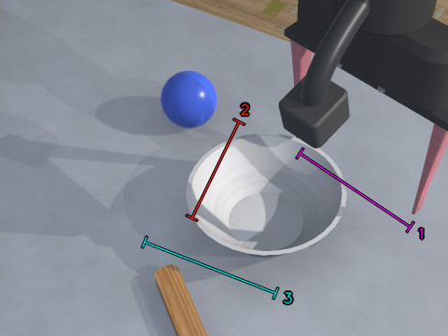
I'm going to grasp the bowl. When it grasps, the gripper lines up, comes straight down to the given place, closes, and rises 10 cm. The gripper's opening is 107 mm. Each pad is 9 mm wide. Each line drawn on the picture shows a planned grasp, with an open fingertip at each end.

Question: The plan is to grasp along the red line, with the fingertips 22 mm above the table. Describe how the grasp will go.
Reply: A finger hits the bowl on the way in.
